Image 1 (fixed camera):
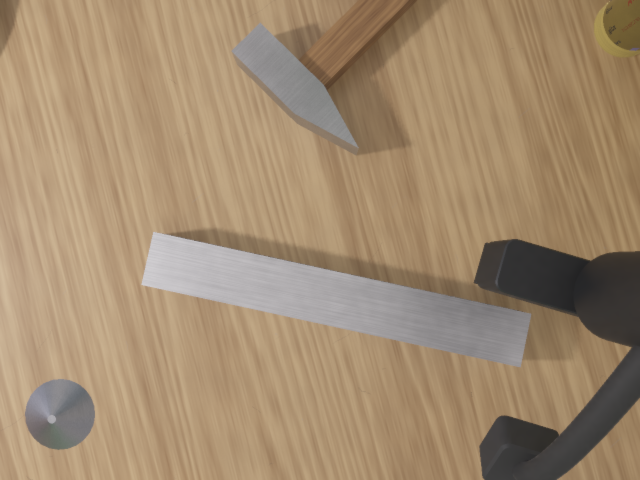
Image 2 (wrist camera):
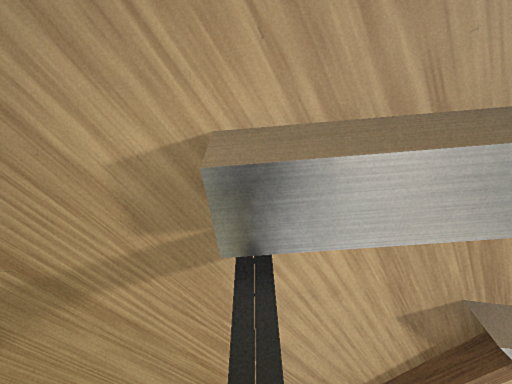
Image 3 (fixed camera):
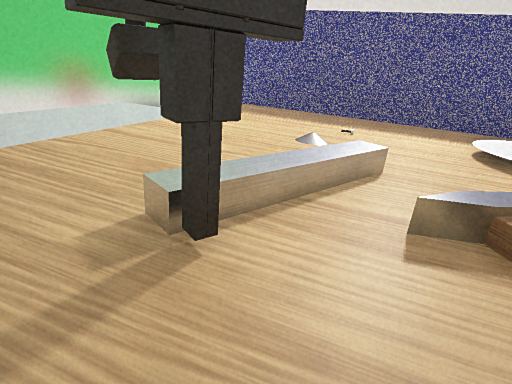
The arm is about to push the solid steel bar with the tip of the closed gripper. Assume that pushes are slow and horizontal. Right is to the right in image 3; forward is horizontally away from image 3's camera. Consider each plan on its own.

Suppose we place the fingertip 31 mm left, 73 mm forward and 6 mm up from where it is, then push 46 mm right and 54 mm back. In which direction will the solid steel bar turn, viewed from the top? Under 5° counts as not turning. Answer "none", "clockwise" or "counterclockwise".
counterclockwise

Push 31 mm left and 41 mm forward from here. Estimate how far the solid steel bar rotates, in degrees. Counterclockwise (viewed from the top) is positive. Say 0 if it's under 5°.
-13

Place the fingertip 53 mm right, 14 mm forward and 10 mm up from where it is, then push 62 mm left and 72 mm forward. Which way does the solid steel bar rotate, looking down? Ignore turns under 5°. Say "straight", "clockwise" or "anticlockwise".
clockwise

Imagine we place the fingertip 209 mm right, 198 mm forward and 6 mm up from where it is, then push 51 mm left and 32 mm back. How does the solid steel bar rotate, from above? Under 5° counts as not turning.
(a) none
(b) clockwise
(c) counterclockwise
a

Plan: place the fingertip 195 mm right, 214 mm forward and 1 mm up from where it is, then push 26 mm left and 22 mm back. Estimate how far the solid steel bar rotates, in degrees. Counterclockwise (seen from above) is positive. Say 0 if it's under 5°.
0

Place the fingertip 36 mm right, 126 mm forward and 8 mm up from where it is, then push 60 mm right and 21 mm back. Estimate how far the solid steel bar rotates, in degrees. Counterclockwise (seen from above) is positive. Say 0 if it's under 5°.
0
